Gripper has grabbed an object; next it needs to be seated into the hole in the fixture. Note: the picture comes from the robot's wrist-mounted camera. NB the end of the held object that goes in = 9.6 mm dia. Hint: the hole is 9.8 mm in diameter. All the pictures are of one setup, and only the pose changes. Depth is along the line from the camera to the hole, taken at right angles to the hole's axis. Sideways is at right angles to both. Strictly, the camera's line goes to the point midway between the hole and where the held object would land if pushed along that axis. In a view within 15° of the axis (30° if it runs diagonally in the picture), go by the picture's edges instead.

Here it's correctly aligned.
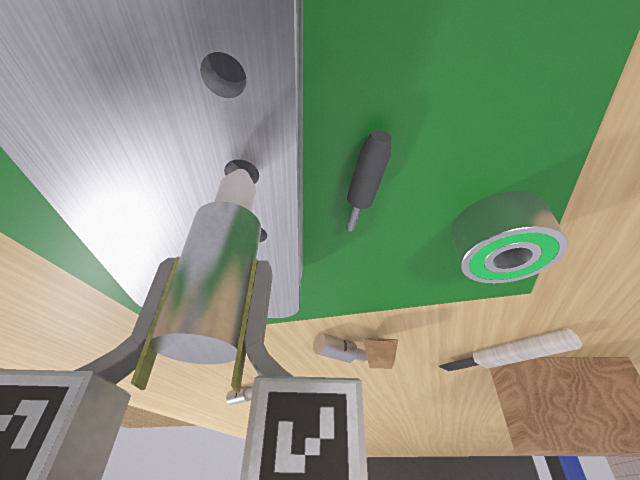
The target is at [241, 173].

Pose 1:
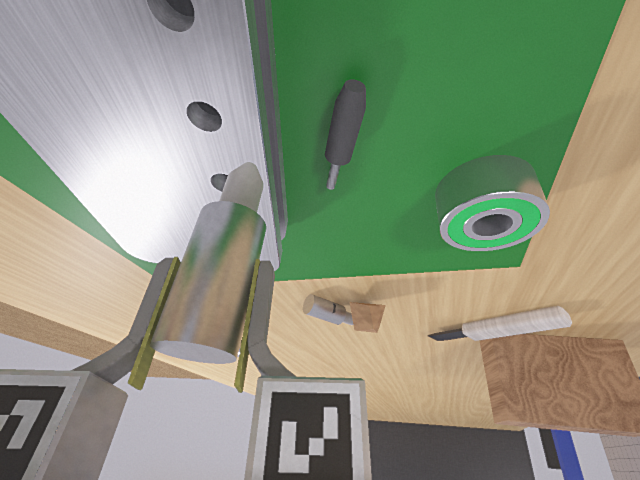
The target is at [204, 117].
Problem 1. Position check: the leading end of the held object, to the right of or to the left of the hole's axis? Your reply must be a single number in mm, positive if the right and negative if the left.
15.8
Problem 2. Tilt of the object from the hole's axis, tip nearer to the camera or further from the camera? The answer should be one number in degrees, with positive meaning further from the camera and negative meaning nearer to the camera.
0
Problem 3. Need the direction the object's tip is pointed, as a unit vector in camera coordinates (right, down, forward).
[0.09, -0.83, 0.55]

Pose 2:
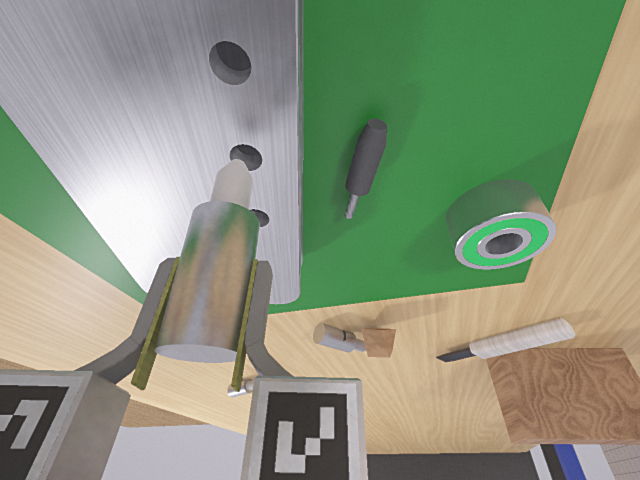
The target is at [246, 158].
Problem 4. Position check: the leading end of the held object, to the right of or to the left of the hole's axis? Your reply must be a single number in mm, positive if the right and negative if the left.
-1.7
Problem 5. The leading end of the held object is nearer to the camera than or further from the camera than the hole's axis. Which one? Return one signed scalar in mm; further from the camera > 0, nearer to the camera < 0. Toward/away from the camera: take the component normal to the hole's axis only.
-4.3
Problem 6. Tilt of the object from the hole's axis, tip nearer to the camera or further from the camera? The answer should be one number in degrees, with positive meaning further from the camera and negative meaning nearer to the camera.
-6
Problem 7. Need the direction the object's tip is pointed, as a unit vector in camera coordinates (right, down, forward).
[0.01, -0.85, 0.52]
